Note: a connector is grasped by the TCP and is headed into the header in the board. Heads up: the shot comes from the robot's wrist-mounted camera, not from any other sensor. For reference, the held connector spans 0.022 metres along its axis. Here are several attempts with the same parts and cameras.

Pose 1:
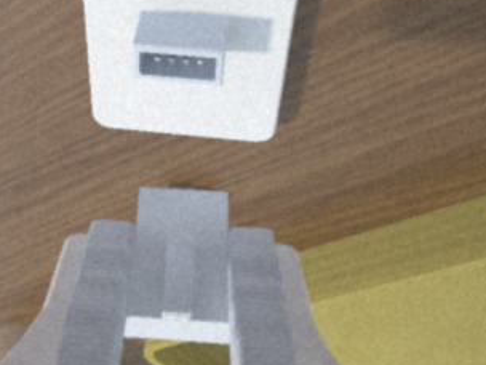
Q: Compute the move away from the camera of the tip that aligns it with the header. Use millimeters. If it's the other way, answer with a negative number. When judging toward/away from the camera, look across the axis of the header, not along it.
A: -2.2
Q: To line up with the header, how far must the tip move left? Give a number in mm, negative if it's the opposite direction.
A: 4.0
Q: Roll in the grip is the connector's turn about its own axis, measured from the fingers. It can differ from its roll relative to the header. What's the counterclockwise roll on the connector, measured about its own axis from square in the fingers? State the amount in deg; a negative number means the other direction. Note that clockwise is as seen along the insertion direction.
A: 0

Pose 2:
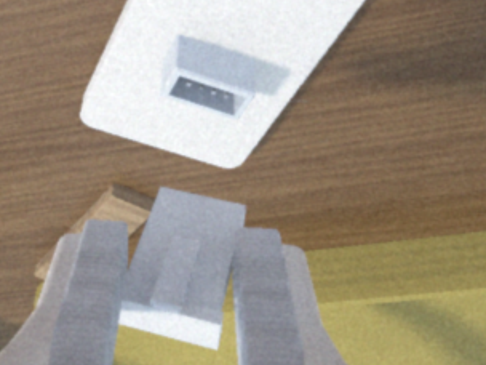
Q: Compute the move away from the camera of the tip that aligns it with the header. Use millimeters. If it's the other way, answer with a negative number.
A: 5.7
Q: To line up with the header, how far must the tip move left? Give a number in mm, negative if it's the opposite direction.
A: -0.5
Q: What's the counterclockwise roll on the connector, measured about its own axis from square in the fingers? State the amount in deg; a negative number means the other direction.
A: -1

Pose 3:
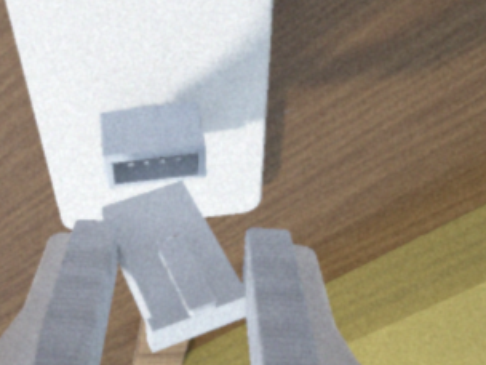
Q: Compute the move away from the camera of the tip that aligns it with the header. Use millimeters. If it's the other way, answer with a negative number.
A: -0.4
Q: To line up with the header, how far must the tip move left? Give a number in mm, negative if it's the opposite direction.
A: -2.7
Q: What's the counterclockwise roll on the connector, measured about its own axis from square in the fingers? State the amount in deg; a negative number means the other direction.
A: 0

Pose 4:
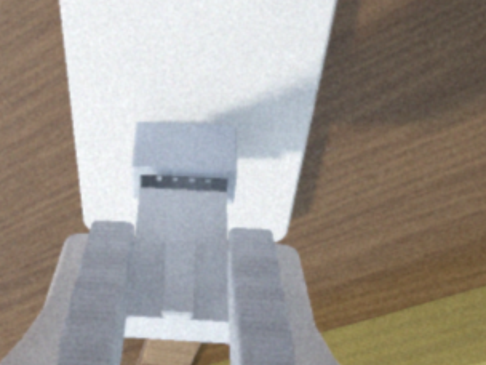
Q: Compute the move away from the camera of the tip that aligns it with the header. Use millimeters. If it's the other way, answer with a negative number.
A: 0.0
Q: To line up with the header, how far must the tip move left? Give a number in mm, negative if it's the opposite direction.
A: 0.0
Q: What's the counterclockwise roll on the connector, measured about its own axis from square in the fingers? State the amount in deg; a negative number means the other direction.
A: 0

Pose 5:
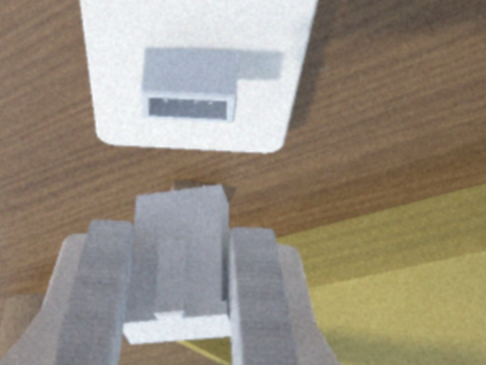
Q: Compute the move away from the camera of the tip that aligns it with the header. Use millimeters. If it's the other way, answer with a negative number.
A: 2.4
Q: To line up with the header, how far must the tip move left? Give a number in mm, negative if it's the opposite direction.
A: -0.1
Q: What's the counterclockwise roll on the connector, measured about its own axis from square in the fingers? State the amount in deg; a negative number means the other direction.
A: 16

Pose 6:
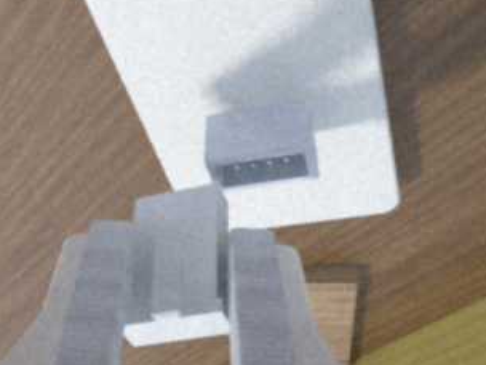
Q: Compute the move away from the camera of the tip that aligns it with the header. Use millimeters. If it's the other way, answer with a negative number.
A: -2.9
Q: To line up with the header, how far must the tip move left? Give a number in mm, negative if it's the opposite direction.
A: -11.9
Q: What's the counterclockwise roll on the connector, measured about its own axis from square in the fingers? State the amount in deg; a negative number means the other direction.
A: 23

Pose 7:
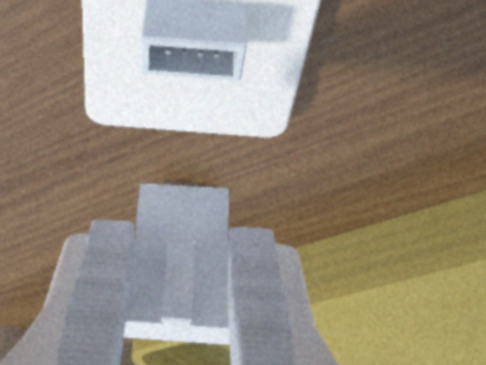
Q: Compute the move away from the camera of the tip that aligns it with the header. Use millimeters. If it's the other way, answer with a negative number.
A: -11.6
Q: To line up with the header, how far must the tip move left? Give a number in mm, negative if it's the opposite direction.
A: -0.3
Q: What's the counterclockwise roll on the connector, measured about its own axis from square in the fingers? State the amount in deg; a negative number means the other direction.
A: 0
